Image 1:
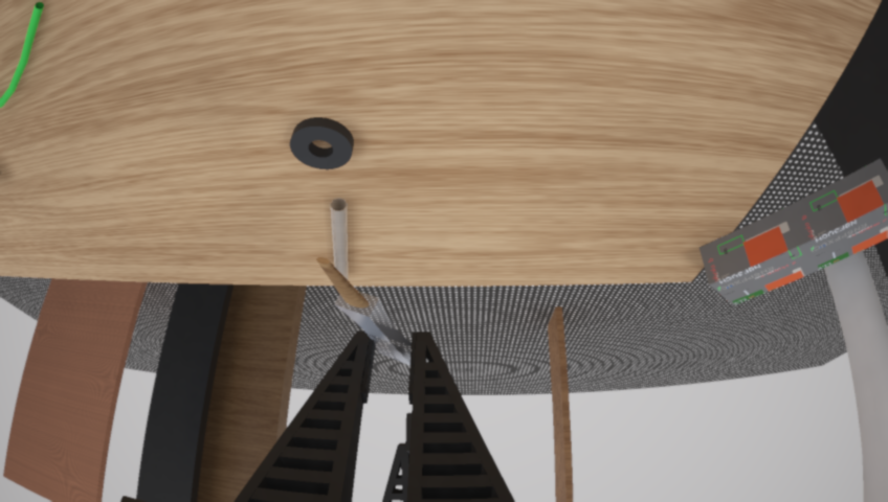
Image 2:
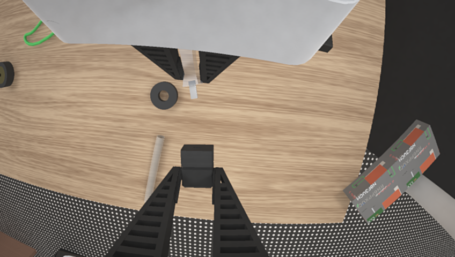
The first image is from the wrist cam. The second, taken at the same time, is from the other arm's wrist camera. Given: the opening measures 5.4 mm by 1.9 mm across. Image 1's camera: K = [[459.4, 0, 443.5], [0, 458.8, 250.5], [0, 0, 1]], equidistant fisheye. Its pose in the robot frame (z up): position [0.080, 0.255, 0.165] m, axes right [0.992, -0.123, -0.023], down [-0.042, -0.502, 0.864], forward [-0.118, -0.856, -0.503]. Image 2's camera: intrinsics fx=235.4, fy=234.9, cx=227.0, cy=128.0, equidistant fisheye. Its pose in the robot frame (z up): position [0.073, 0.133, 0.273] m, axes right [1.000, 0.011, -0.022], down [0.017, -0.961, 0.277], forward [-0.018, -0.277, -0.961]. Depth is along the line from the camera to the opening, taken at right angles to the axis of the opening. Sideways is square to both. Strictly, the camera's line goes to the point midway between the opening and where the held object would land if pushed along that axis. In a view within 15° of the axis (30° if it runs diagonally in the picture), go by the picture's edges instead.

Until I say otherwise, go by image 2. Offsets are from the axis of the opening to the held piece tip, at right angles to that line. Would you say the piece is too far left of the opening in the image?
Yes
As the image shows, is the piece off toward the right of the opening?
No
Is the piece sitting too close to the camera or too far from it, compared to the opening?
Too far
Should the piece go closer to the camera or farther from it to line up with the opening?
Closer
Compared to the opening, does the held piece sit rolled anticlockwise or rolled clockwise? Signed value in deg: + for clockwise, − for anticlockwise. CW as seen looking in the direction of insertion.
26.5
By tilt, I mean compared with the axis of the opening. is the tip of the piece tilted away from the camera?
no
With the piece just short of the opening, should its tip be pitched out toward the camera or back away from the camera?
Back away from the camera
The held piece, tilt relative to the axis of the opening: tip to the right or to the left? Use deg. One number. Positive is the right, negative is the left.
9.0
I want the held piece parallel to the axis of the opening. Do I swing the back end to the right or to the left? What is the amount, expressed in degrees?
Right, 9.0°
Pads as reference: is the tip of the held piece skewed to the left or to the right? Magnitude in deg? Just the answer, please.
Right, 16.5°
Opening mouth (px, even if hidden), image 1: x=430, y=431
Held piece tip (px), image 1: x=408, y=362
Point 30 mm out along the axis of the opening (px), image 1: x=416, y=409
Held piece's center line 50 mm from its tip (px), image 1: x=340, y=281
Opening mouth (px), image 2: x=197, y=147
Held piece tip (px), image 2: x=194, y=98
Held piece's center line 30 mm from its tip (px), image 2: x=188, y=54
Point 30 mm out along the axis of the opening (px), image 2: x=197, y=97
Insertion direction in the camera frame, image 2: [-0.01, 0.98, 0.18]
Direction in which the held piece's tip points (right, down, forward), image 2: [0.15, 0.98, 0.15]
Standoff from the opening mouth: 28.4 mm
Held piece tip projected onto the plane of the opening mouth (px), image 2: x=195, y=140
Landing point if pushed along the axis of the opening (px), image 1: x=422, y=389
